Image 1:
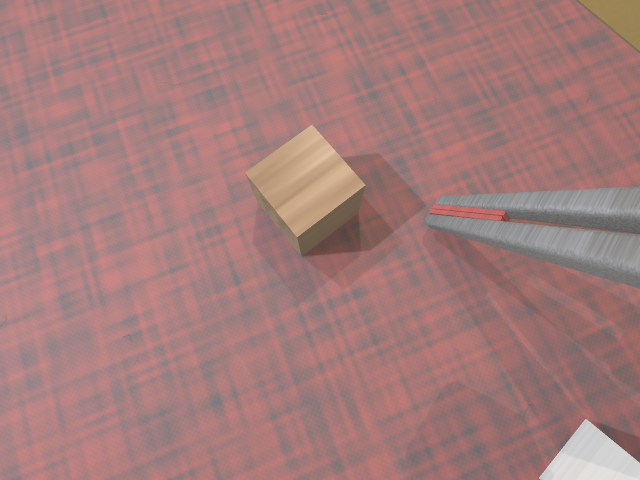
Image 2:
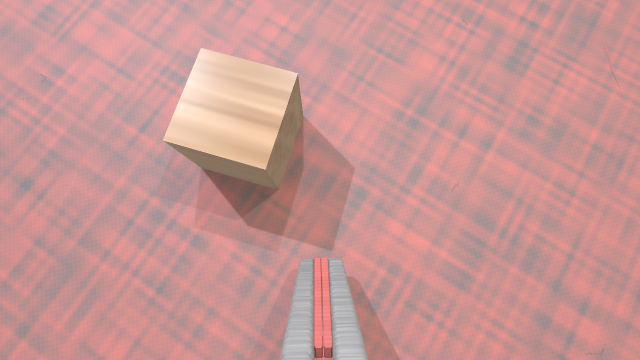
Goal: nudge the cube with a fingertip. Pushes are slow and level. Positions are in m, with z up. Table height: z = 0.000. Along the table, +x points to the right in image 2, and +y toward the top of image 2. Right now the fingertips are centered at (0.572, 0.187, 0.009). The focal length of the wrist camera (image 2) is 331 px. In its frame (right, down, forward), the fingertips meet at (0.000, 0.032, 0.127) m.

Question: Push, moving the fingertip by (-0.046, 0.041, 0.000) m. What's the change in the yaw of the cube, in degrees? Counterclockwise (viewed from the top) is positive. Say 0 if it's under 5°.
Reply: -15
